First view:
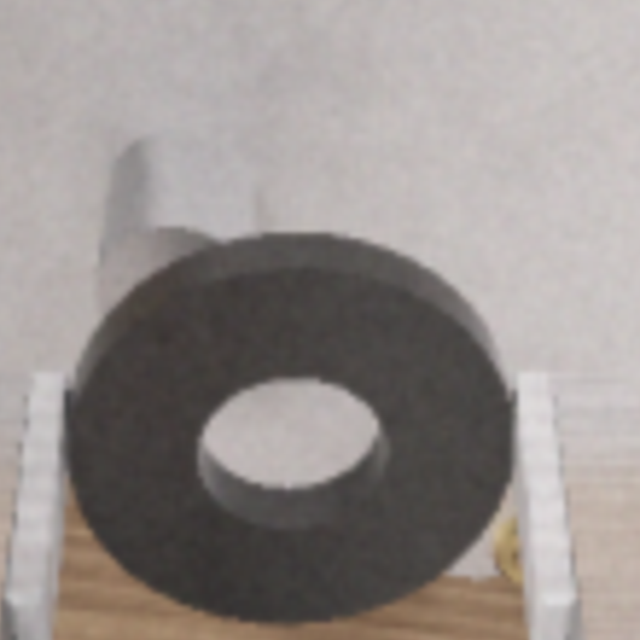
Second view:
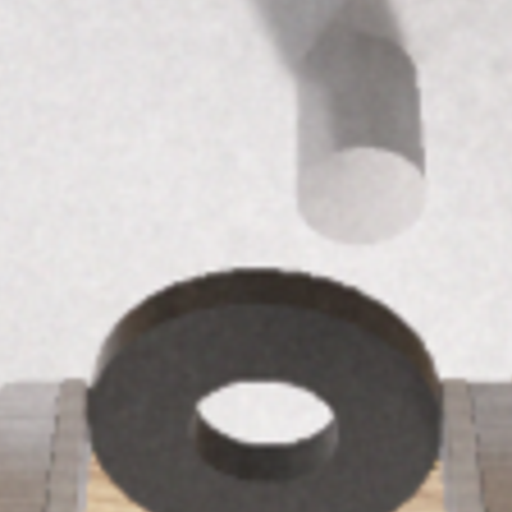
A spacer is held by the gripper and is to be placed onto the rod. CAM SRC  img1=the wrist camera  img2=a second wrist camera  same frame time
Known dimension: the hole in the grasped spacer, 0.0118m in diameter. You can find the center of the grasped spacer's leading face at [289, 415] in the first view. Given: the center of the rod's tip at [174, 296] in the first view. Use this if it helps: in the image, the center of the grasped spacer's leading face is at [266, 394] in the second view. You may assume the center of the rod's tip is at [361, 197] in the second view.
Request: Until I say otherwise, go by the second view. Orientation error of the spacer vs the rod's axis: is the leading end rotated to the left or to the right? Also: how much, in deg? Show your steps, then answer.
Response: Leading end at [266, 394]
10 mm back along its center line: [260, 489]
If it were straight, that would be at [266, 492]
The difference has a component of 5.5 px to the left
At about 12.96 px/mm, that's 5.5 / 12.96 = 0.4 mm
Its back end leans asin(0.4 / 10) = 2° that way, so its leading end points to the right
Final answer: right, 2°
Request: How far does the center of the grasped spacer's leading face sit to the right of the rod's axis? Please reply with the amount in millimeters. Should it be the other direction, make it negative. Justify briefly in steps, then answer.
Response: Leading end at [266, 394], rod at [361, 197]
Gap along the axis ≈ 19.5 mm
Pushed straight on, it lands at [266, 223]
Its miss has a component of 96.1 px to the left
Scale that way ≈ 11.57 px/mm
Offset = 96.1 / 11.57 = 8.3 mm
Final answer: -8.3
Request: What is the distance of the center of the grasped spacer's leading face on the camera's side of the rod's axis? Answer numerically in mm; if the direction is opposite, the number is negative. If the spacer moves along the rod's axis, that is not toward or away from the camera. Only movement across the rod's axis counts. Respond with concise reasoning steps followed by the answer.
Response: The second view: leading end at [266, 394], rod at [361, 197]
The first view: leading end at [289, 415], rod at [174, 296]
Let g be the gap along the axis, d the offset away from the second view's camera, and s the offset to the right in the second view
s ≈ -8.3 mm
In the second view it looks 15.2 mm out along the axis: 0.69 g + 0.72 d + 0.03 s = 15.2
In the first view it looks 7.0 mm out along the axis: 0.52 g - 0.85 d + 0.11 s = 7.0
Solving: g = 19.6 mm, d = 2.7 mm
Final answer: -2.7
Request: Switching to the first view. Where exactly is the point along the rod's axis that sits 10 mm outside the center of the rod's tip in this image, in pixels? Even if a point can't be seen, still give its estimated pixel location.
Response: [168, 373]
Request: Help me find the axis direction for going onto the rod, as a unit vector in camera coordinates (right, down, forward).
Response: [0.00, -0.56, 0.83]
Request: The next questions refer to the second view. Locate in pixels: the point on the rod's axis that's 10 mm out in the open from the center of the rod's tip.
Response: [365, 282]
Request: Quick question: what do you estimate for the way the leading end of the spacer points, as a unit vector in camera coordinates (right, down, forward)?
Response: [0.04, -0.73, 0.68]
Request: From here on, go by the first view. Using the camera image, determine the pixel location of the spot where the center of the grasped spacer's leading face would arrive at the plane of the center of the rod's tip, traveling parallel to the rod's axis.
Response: [289, 259]
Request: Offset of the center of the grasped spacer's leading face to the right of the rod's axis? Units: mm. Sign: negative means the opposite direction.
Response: +8.1
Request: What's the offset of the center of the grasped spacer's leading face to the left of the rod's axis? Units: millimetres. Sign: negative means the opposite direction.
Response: -8.1
